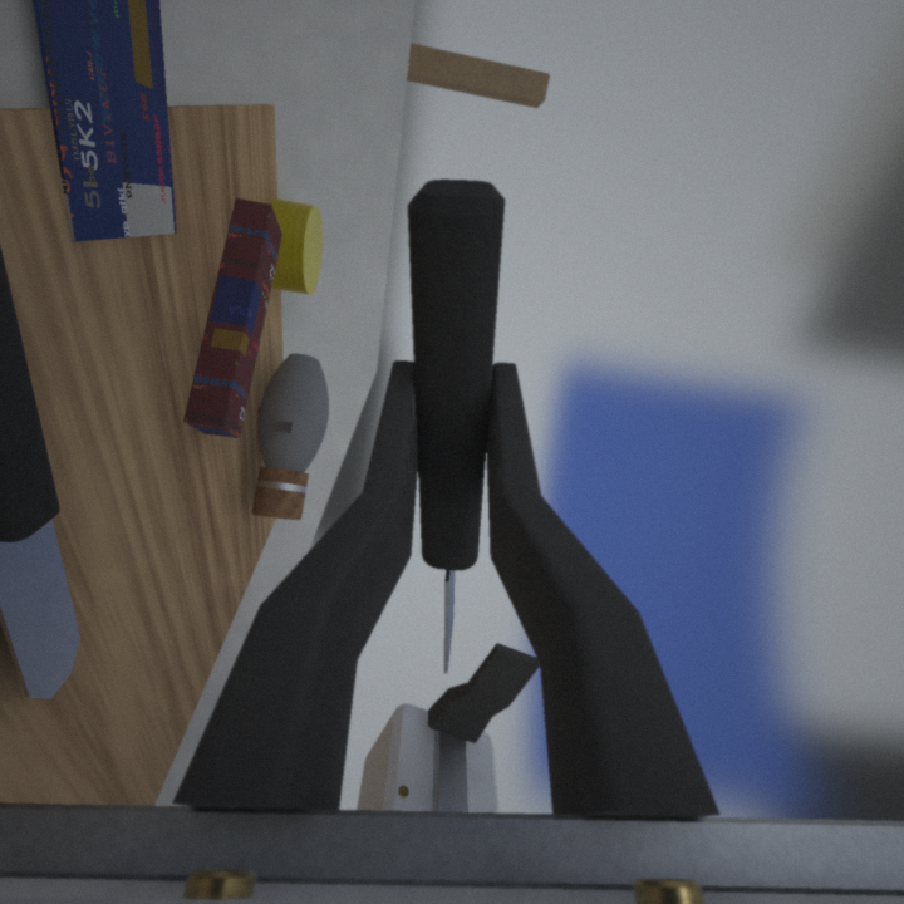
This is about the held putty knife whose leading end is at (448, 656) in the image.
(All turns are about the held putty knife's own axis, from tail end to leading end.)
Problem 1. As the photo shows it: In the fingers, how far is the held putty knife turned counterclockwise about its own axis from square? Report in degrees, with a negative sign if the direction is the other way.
-5.2

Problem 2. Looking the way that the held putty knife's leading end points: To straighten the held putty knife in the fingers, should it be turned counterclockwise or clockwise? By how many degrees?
counterclockwise, 5.2°

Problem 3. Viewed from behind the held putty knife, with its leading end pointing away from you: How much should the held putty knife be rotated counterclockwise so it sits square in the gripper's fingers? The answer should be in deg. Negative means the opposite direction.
5.2

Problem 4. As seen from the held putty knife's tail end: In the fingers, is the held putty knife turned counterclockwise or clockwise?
clockwise
